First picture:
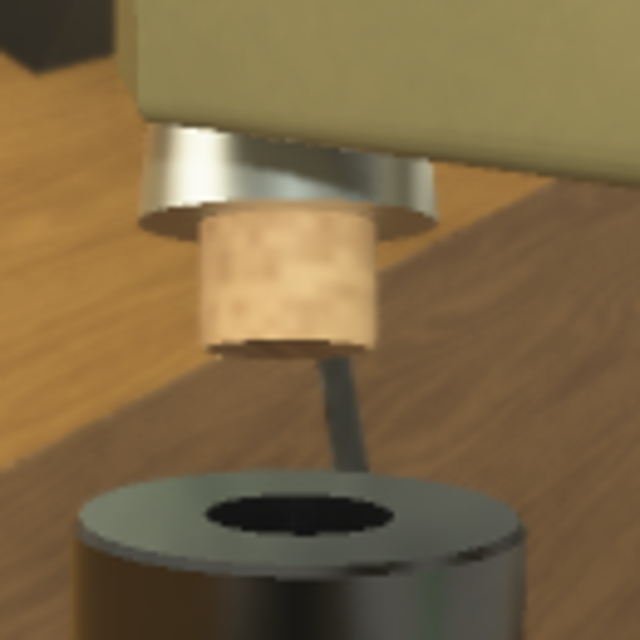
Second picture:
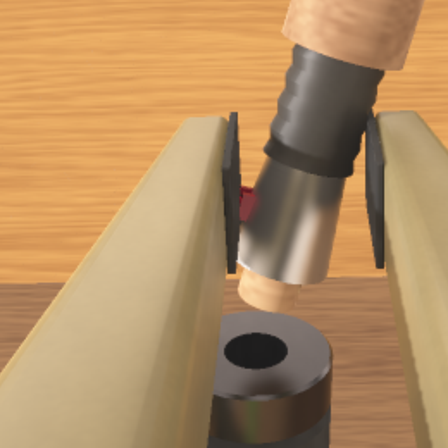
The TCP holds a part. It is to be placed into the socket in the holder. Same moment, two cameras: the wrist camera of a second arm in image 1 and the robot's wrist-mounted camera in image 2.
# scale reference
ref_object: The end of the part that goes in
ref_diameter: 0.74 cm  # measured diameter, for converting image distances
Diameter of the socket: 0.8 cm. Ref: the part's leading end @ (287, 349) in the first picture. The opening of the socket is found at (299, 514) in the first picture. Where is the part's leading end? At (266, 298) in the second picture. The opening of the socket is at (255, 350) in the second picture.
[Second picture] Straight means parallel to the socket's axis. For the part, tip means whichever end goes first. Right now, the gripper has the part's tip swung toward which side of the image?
Left

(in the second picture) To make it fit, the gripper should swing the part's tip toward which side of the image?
Right

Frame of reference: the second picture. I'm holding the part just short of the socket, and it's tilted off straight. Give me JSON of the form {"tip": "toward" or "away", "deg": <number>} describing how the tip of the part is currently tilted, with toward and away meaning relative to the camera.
{"tip": "toward", "deg": 6}

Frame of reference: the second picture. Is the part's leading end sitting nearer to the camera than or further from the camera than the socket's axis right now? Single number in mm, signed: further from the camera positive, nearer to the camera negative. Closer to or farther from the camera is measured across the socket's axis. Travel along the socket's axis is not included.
1.0

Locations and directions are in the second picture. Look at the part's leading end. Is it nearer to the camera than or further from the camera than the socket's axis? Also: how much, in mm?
further, 1.0 mm

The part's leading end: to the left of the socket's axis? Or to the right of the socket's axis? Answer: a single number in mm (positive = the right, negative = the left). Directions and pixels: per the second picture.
1.2
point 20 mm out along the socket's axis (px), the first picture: (304, 31)
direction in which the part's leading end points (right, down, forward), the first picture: [0.00, 1.00, -0.02]
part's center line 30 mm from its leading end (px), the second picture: (335, 71)
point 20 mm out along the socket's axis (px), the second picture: (258, 204)
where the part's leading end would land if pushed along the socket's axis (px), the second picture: (265, 345)
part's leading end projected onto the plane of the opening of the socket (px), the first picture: (285, 507)

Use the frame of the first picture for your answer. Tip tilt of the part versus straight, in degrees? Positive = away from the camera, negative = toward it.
-16°

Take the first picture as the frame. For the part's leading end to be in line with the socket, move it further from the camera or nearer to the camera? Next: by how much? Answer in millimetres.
nearer, 1.4 mm

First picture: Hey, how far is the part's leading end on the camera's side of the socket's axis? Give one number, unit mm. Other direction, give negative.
-1.4
